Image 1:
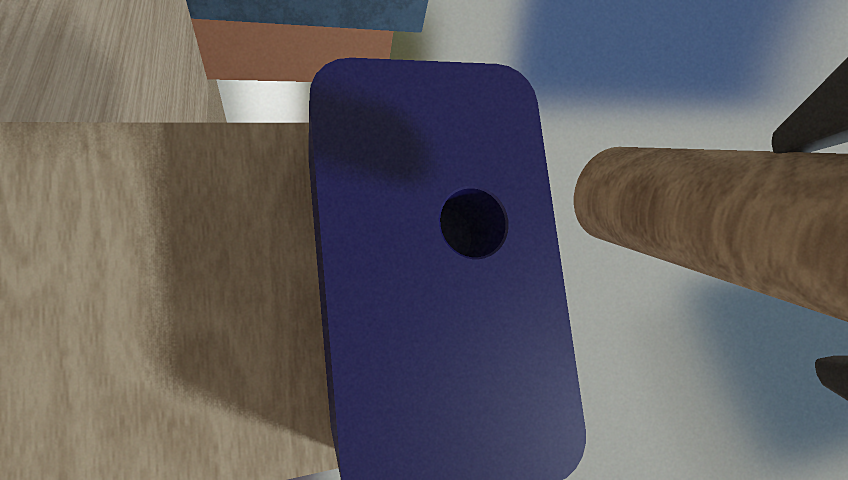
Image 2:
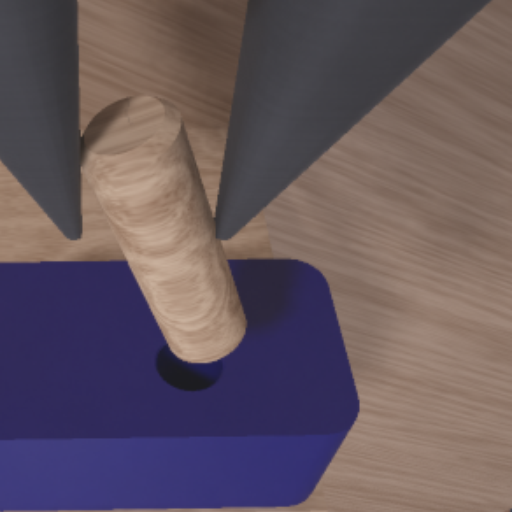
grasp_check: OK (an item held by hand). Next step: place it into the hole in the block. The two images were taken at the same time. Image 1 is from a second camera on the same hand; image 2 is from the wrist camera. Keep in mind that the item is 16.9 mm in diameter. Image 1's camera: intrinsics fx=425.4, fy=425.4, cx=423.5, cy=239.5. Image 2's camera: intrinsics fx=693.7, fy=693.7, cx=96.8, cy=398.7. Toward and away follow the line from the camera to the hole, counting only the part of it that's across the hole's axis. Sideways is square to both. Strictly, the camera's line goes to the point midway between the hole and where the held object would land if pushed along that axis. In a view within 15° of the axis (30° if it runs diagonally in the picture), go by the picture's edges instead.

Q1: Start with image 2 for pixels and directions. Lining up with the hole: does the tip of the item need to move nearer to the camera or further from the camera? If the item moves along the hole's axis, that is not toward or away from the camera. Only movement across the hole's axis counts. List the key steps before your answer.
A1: Image 2: tip at x=208, y=335, hole at x=189, y=362
Image 1: tip at x=606, y=192, hole at x=474, y=222
Let g be the gap along the axis, d the offset away from image 2's camera, and s the offset to the right in image 2
s ≈ 2.9 mm
In image 2 it looks 6.4 mm out along the axis: 0.6 g + 0.8 d - 0.01 s = 6.4
In image 1 it looks 24.3 mm out along the axis: 0.41 g - 0.75 d + 0.51 s = 24.3
Solving: g = 29.7 mm, d = -14.2 mm
=> further

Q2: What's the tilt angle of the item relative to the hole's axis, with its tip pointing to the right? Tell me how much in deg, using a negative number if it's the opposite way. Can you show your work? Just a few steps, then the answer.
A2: Tip at x=208, y=335
50 mm back along its center line: x=133, y=150
If it were straight, that would be at x=252, y=130
The difference has a component of 112.5 px to the left
At about 6.5 px/mm, that's 112.5 / 6.5 = 17.3 mm
Its tail end leans asin(17.3 / 50) = 20° that way, so its tip points to the right
=> 20

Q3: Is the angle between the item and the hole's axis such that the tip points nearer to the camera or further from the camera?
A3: further
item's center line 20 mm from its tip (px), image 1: x=702, y=210
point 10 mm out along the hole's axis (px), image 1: x=491, y=214
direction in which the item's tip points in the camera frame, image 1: [-0.29, -0.23, 0.93]
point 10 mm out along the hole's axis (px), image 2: x=194, y=338
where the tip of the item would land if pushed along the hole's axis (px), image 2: x=192, y=409
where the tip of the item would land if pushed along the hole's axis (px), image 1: x=527, y=221
